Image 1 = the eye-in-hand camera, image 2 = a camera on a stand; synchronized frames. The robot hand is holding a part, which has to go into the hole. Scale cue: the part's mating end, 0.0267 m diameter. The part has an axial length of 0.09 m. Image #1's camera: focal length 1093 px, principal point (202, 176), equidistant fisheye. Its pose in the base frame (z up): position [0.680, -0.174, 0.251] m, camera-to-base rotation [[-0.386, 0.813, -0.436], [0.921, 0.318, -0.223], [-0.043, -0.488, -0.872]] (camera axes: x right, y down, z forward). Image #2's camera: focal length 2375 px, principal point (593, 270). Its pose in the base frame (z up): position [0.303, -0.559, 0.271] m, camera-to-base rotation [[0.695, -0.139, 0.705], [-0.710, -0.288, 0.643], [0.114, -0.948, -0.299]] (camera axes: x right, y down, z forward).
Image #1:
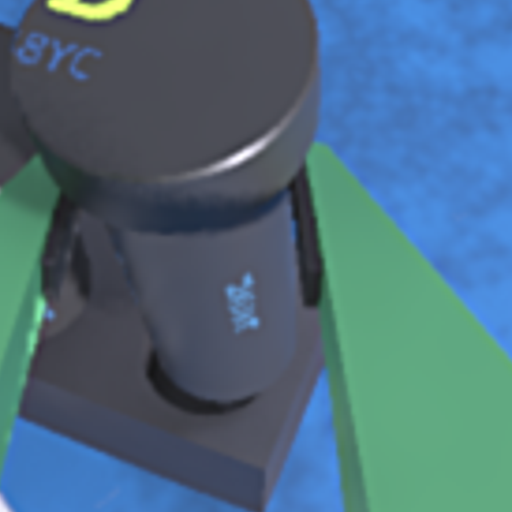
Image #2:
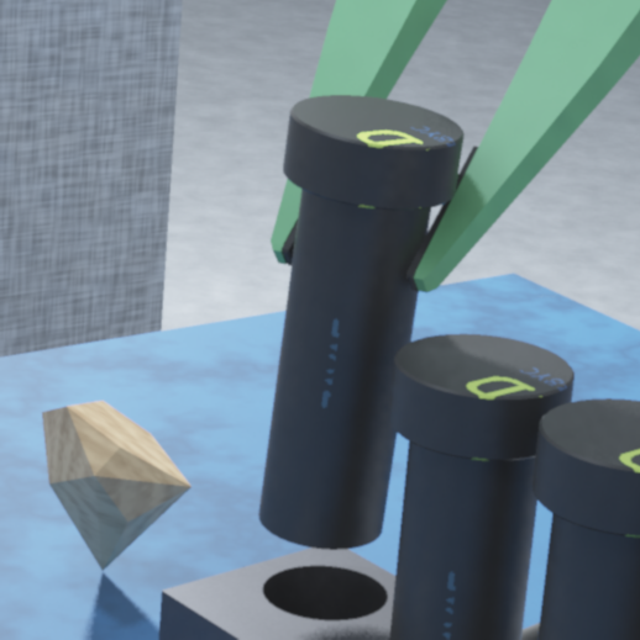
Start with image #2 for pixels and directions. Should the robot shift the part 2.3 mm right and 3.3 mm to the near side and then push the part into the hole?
Not yet. Tilt the part's rear end 3 deg left, pivoting on its tip. Then make that move, and push it straight in.
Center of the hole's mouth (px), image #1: (209, 351)
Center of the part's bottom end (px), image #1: (225, 332)
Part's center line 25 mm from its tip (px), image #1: (213, 278)
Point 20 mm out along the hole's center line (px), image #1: (205, 313)
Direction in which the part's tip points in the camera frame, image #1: [0.10, 0.49, 0.87]
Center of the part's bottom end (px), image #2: (320, 521)
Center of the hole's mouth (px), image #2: (325, 592)
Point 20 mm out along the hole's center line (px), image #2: (333, 507)
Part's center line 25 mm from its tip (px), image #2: (336, 414)
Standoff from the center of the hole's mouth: 15.1 mm
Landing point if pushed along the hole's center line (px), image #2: (315, 585)
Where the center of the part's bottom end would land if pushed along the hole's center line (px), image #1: (227, 359)
